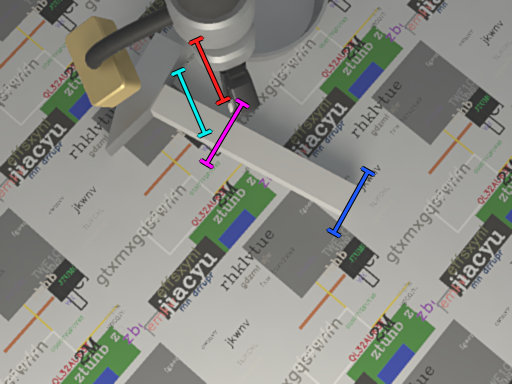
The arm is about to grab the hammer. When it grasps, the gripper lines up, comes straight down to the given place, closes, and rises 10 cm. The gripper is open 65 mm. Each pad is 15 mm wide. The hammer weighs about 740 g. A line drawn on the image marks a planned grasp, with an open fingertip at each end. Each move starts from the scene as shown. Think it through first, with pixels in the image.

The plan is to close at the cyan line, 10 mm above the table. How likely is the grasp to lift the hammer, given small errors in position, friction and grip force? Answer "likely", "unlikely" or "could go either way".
Open fingertips: (178, 71) and (204, 133)
Way in: a finger hits the hammer at (169, 67).
Answer: unlikely

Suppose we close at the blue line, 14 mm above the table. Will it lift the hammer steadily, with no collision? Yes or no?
Open fingertips: (333, 232) and (367, 171)
Way in: clear.
The fingers overlap it by 9 mm from their tips.
Width at the pads: 27 mm
Once gripped, the pads press on it head-on.
Weight: about 740 g
Center of mass: (157, 94), 203 mm horizontally from the middle of where it's gripped
That's more twist than the pads can resist.
Answer: No
